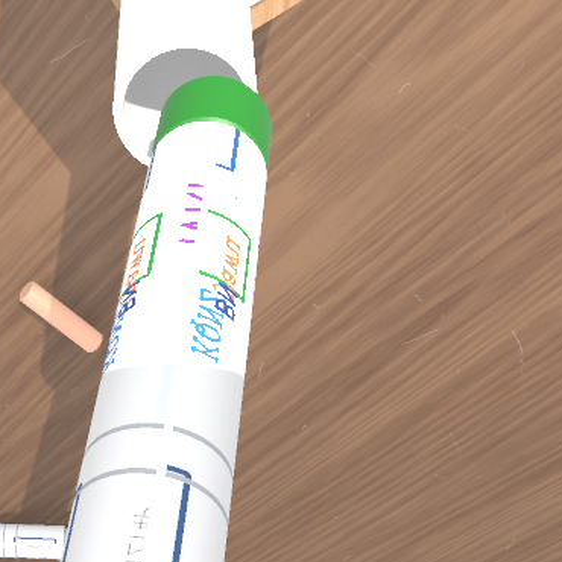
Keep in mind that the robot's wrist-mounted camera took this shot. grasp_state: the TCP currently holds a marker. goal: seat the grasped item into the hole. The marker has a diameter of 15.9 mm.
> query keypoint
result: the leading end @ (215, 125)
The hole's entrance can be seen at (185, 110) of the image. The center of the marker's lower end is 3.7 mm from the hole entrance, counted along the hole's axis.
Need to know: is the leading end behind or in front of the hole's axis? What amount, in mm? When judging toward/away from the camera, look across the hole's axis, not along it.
0.5 mm behind
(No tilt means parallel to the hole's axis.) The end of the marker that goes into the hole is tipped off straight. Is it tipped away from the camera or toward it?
toward
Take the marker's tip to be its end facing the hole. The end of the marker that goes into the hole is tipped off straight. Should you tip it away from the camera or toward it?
away
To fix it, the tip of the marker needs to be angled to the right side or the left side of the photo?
It needs to be angled to the left side.
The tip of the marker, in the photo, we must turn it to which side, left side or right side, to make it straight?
left
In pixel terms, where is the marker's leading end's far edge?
(216, 169)
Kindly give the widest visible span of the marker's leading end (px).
98
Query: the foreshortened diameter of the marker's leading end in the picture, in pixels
90
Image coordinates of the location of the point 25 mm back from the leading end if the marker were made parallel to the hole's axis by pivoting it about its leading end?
(220, 232)
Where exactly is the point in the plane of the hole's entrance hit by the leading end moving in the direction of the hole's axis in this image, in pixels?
(215, 112)
